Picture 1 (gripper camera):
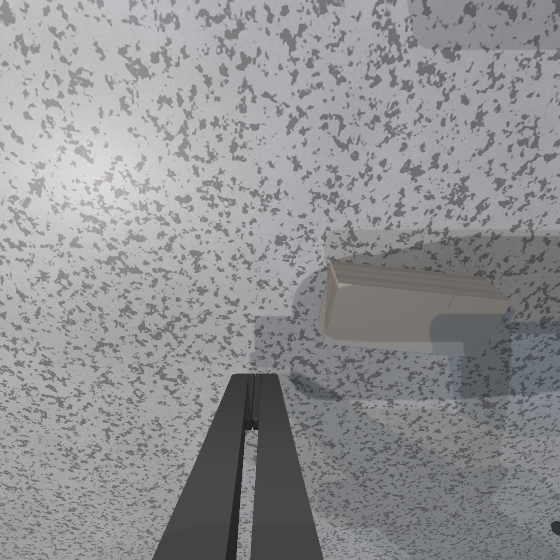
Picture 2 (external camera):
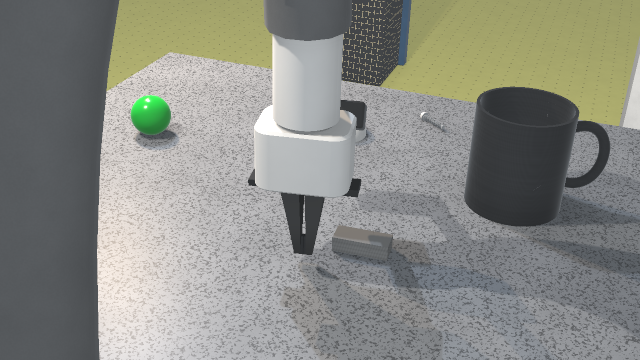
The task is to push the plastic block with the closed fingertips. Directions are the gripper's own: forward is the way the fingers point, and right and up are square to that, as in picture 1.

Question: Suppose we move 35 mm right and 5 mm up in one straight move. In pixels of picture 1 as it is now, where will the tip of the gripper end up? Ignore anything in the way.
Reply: [361, 367]

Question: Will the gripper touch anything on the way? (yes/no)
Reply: no
